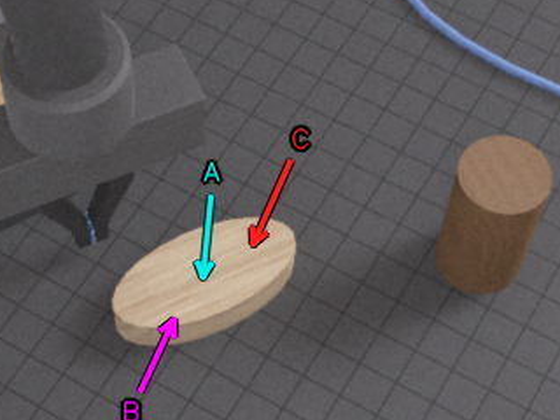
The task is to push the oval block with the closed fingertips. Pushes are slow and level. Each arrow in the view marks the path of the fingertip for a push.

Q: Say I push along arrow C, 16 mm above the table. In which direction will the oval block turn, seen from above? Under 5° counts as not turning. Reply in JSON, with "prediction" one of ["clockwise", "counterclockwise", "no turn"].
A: {"prediction": "clockwise"}
